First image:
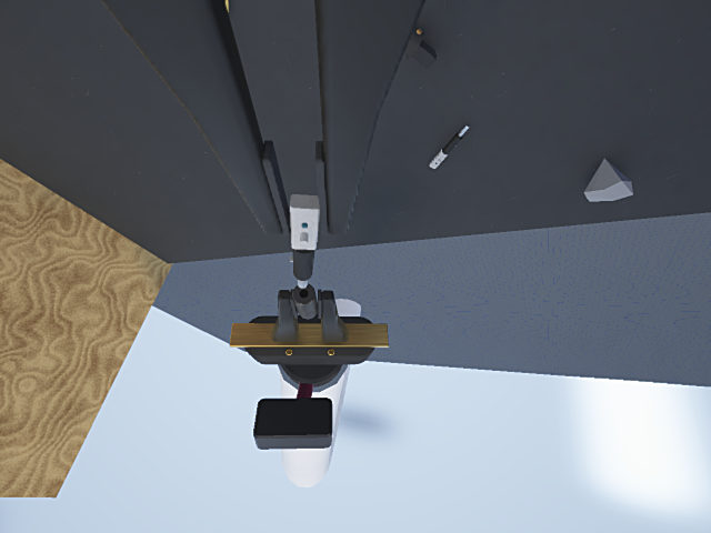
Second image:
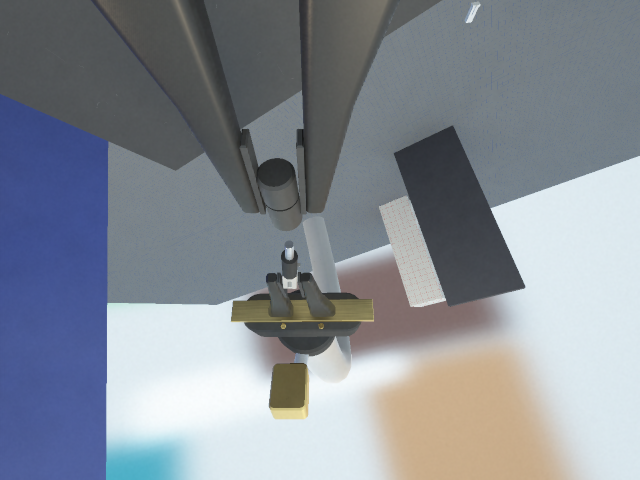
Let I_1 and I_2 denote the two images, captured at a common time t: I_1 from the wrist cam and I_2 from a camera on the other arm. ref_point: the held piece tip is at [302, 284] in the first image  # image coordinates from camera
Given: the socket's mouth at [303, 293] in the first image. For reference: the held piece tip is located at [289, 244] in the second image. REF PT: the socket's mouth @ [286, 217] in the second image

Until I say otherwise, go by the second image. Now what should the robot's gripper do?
Tilt the held piece's tail end 6° right and 2° to the near side, pivoting on its tip. Shift the held piece 2.1 mm right and 2.1 mm to the far side. Then slide it straight in.
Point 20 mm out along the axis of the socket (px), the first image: [300, 280]
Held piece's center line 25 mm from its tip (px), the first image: [303, 262]
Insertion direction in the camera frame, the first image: [-0.02, 0.41, 0.91]
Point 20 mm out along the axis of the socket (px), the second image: [292, 238]
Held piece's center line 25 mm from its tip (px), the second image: [289, 262]
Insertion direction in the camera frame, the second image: [-0.05, -0.41, -0.91]
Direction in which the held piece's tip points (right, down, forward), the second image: [0.06, -0.40, -0.91]
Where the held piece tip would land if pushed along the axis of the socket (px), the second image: [282, 223]
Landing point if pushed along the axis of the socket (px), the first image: [306, 298]
